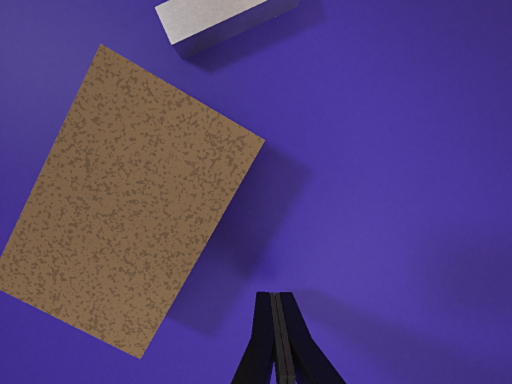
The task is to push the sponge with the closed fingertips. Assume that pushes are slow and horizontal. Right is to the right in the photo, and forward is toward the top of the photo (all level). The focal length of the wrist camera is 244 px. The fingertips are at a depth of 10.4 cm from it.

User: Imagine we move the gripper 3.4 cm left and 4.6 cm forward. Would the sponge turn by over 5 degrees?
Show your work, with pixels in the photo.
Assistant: The push goes from (274, 302) to (189, 193).
In the photo, it goes mostly up.
The center of mass is at (139, 207).
The push's line passes right of the center of mass.
Pushing up, right of the center of mass, turns it counterclockwise.
Answer: Yes.

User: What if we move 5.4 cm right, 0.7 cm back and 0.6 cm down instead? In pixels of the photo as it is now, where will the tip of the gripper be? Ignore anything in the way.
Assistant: (391, 307)

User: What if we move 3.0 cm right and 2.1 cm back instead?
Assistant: (341, 346)

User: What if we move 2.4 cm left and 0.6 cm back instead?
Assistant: (218, 316)

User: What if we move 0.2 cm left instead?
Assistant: (269, 302)
